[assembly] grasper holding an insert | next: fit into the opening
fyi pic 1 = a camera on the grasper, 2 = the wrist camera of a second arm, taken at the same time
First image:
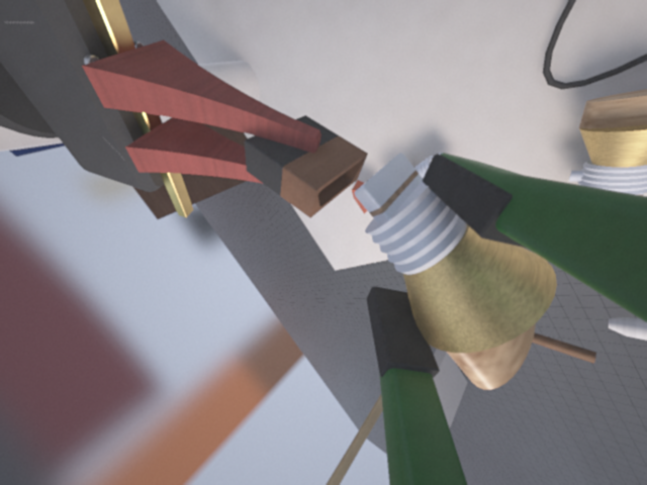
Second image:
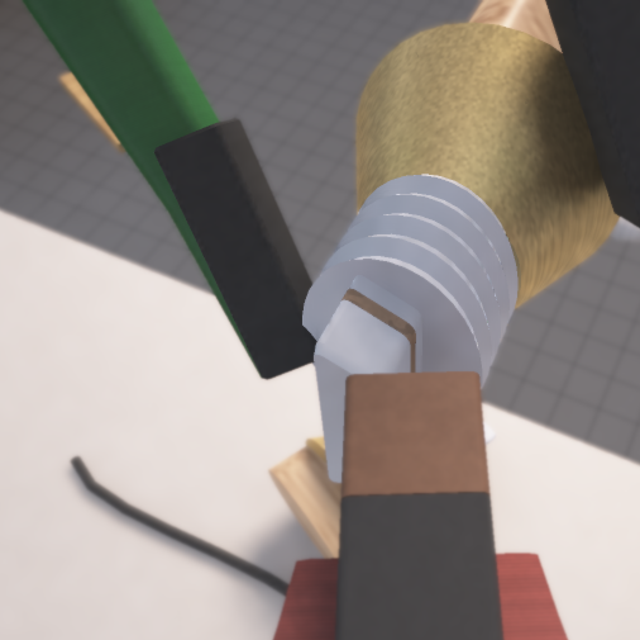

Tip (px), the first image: (375, 173)
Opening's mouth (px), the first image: (340, 184)
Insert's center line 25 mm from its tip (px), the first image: (414, 222)
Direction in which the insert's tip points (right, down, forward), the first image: [-0.65, -0.76, -0.09]
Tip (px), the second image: (353, 432)
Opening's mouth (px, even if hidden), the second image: (414, 465)
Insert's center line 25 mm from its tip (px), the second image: (413, 312)
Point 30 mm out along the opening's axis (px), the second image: (410, 299)
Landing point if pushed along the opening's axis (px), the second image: (351, 493)
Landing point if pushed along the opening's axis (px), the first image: (355, 160)
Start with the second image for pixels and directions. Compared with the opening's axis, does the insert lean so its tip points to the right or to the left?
Left
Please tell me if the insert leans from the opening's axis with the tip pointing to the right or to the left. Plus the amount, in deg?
21 deg left
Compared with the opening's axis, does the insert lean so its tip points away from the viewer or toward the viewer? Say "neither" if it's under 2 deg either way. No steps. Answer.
neither
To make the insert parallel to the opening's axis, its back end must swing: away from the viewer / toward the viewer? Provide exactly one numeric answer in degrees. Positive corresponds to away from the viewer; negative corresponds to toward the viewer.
+1
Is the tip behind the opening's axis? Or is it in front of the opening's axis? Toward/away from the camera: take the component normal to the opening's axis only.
Behind
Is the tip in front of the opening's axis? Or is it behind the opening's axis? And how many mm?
6.8 mm behind
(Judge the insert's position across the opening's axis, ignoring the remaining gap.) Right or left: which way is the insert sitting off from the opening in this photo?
left
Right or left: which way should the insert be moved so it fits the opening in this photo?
right
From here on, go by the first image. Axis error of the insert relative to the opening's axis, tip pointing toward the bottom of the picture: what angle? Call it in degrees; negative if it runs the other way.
-17
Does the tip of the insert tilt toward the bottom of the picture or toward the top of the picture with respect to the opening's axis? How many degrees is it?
17 deg up
